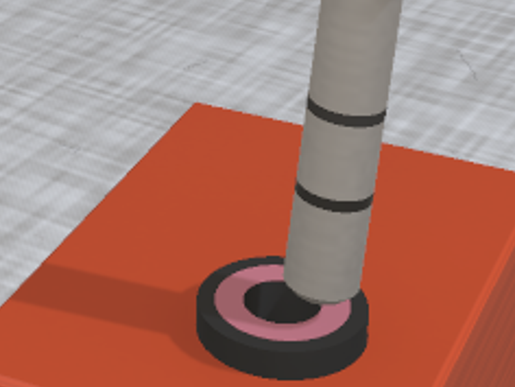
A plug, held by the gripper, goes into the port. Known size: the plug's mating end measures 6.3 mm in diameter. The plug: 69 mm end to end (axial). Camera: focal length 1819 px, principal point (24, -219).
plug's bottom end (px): (319, 290)
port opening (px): (282, 302)
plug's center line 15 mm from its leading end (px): (343, 126)
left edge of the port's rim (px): (242, 299)
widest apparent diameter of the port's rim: 79 px
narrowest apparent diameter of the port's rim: 43 px
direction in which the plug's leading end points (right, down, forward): [-0.08, 0.96, 0.27]
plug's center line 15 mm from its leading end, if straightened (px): (325, 127)
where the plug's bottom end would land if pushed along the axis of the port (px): (318, 315)

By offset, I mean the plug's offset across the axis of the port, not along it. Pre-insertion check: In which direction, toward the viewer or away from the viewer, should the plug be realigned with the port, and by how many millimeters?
Away from the viewer, 1.7 mm

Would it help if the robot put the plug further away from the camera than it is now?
Yes

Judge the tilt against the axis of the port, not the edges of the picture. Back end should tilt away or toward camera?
toward

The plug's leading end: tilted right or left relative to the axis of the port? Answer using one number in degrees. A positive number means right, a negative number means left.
-6

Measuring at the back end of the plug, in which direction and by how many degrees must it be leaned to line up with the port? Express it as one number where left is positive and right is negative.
+6°
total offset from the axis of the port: 3.5 mm
